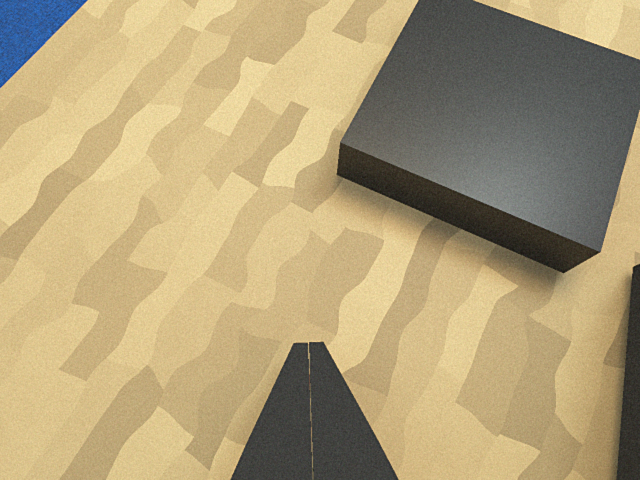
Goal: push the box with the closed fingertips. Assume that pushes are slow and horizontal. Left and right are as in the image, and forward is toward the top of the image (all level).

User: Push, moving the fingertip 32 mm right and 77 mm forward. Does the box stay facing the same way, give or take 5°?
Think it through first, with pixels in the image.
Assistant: The push goes from (308, 353) to (402, 128).
In the image, it goes mostly up.
The center of mass is at (491, 120). Projected to the push's height, it's at (488, 125).
The push's line passes left of the center of mass.
Pushing up, left of the center of mass, turns it clockwise.
Answer: No
